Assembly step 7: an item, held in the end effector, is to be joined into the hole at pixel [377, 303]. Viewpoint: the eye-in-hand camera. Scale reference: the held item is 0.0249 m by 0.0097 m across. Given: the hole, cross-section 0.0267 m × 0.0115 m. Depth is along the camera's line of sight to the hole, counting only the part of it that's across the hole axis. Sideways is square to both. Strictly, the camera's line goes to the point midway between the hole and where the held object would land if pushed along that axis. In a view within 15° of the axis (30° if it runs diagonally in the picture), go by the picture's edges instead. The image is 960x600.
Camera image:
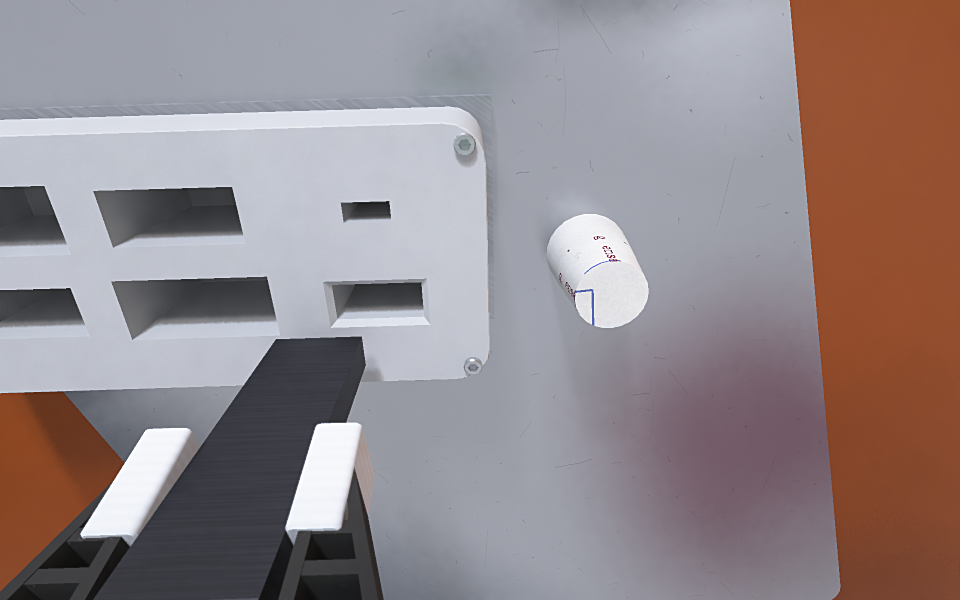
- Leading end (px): (321, 351)
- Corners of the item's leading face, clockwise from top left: (276, 338), (362, 335), (366, 364), (282, 367)
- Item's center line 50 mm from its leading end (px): (258, 476)
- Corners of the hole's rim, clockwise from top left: (330, 287), (420, 284), (423, 319), (335, 322)
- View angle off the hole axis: 28°
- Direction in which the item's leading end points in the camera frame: [-0.02, -0.42, 0.91]
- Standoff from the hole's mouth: 8.0 mm
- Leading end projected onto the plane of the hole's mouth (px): (328, 338)
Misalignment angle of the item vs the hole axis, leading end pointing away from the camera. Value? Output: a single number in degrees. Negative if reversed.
1
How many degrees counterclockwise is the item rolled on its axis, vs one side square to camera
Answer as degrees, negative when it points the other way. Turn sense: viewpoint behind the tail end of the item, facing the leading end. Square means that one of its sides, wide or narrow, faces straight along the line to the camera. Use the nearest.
31
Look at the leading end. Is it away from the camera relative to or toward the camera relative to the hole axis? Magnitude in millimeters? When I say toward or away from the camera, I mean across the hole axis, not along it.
Away, 17.7 mm
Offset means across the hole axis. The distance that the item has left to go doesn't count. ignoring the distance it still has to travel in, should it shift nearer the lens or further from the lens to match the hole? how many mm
nearer the lens, 17.7 mm
